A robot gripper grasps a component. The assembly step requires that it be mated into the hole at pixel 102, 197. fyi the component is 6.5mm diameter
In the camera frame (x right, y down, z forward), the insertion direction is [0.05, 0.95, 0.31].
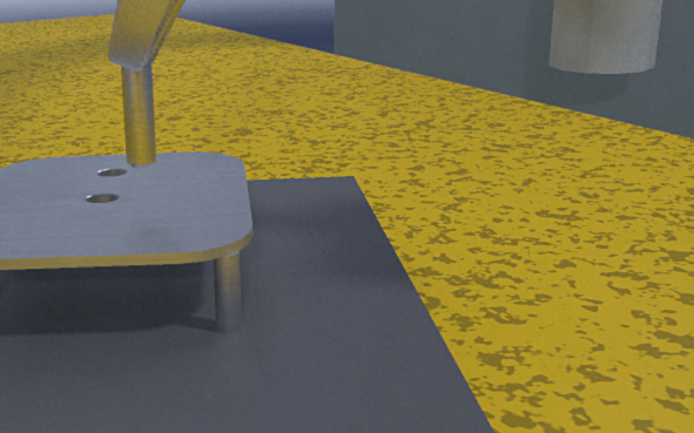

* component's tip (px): (141, 165)
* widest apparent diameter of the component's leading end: 21 px
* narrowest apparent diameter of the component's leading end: 5 px
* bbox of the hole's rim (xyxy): [85, 193, 118, 202]
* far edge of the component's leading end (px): (141, 163)
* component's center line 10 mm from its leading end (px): (139, 119)
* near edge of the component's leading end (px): (142, 168)
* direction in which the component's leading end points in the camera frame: [0.04, 0.96, 0.28]
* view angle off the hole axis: 73 degrees
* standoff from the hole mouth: 0.86 cm
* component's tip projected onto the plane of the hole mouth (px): (144, 204)

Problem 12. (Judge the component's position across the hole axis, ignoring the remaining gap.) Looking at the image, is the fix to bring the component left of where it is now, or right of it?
The fix is to bring it left.

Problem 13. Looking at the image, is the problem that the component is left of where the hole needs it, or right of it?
It's right of it.

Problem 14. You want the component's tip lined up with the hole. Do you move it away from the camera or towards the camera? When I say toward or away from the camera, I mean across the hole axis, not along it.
away

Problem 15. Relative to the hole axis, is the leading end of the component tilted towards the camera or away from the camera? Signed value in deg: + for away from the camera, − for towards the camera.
-2
